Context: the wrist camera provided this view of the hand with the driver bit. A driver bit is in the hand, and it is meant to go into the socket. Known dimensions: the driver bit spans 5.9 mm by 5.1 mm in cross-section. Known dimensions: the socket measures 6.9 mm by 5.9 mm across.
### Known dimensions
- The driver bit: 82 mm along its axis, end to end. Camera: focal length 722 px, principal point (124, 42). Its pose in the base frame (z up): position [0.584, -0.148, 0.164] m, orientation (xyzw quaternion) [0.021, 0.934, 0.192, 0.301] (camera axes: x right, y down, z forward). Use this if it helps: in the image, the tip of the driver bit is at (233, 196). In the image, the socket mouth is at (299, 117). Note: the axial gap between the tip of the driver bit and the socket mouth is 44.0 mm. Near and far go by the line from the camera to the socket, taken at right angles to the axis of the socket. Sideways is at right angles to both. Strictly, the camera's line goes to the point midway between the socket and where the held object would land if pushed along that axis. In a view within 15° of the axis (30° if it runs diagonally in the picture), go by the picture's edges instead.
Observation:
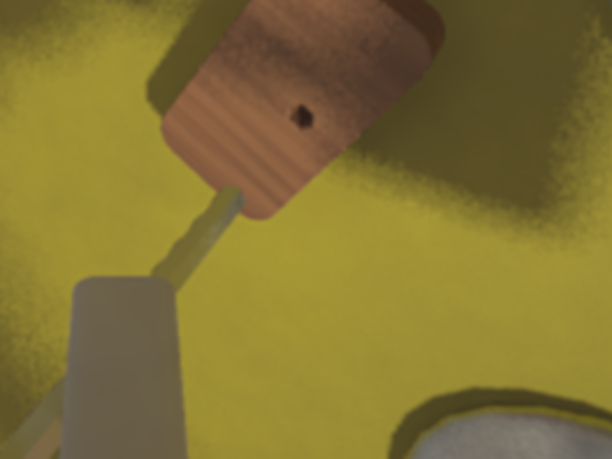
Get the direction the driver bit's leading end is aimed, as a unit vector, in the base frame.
[0.05, 0.05, -1.00]
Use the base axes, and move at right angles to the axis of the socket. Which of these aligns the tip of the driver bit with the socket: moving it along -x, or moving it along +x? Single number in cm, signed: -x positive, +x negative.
-0.40
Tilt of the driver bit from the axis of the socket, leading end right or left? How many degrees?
0.5 deg left
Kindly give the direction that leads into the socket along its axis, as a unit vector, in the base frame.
[0.00, 0.00, -1.00]
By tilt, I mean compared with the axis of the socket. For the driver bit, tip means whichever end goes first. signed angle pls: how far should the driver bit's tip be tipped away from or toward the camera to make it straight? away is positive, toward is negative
-3.7°
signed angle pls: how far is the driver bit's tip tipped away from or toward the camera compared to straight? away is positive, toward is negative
+3.7°
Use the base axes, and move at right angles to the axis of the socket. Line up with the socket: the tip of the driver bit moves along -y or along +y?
+y
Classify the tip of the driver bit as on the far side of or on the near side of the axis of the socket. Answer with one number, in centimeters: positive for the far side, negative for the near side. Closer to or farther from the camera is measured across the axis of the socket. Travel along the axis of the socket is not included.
-0.68
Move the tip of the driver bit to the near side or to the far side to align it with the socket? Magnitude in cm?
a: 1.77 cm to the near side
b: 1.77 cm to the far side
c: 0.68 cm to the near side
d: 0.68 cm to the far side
d
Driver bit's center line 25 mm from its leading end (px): (172, 271)
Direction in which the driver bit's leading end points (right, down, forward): [0.52, -0.33, 0.79]
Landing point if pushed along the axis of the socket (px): (314, 99)
